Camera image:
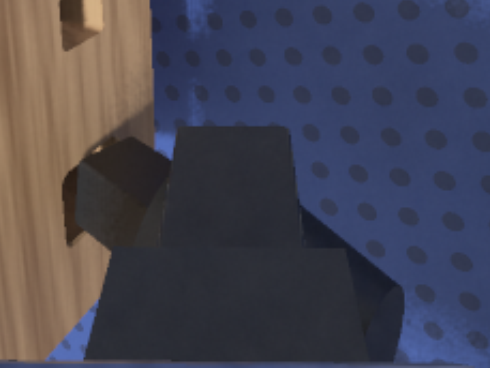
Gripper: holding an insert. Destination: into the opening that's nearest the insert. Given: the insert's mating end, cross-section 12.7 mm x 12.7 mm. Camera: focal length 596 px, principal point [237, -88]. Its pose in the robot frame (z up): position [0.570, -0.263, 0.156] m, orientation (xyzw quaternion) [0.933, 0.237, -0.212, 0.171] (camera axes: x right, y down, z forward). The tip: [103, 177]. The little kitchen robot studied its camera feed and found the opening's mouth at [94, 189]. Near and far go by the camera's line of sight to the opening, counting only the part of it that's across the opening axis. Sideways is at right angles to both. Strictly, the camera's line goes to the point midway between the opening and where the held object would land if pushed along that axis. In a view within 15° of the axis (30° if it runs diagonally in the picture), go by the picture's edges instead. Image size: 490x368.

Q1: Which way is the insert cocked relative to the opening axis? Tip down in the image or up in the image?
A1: up

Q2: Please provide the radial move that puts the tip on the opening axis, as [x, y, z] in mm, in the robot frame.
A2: [1.0, -2.2, 1.1]

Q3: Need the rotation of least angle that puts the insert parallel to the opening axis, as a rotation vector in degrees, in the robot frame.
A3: [-4, 10, 2]

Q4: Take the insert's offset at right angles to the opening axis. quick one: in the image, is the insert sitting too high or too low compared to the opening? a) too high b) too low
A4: a

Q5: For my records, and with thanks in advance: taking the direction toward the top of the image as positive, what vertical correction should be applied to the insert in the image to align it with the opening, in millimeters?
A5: -2.5 mm

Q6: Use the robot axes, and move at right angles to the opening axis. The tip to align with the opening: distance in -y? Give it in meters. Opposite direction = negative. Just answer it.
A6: +0.0022

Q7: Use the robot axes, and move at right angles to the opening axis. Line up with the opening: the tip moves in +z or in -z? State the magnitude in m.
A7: 0.0011 m +z

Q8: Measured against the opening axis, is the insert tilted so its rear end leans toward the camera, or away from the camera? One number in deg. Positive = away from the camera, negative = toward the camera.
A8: -6

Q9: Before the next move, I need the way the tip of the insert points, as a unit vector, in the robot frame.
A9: [-0.91, -0.38, -0.18]

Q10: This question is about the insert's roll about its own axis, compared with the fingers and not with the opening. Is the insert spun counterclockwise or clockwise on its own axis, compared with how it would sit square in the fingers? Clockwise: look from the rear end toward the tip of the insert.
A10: clockwise

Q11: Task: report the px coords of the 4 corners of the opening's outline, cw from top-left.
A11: [63, 179], [117, 134], [120, 197], [68, 248]

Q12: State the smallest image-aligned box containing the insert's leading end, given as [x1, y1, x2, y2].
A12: [74, 135, 131, 221]

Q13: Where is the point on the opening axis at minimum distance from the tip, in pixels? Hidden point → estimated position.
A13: [100, 191]

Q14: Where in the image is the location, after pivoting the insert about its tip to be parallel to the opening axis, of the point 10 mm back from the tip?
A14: [147, 195]

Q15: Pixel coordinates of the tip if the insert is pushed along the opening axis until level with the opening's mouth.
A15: [97, 174]
